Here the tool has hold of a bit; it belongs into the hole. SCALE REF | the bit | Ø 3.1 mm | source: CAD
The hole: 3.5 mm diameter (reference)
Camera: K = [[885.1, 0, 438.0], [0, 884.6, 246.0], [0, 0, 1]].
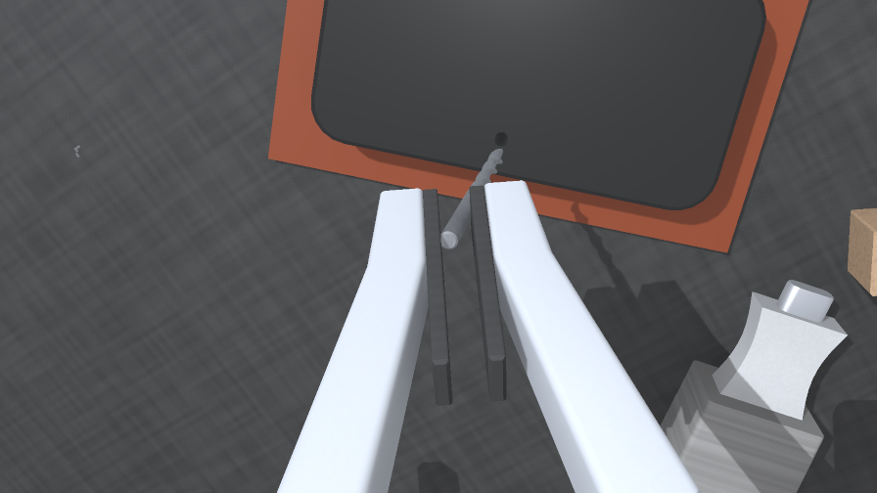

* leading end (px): [498, 154]
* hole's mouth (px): [501, 139]
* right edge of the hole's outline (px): [508, 139]
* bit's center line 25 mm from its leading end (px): [479, 187]
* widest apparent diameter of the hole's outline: 14 px
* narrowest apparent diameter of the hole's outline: 14 px
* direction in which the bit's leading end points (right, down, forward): [0.21, -0.34, 0.92]
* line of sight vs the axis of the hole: 13 degrees
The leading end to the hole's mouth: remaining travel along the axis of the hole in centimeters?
Can't tell exactly from nearly end-on: about 2.00 to 4.20 cm. A side view would settle it.
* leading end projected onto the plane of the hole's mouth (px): [500, 129]
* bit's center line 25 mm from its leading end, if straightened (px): [495, 186]
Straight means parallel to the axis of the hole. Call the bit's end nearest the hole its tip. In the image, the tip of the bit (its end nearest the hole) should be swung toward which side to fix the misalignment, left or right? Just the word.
left
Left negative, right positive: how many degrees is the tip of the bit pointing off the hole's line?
7°
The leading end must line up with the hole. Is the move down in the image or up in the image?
down
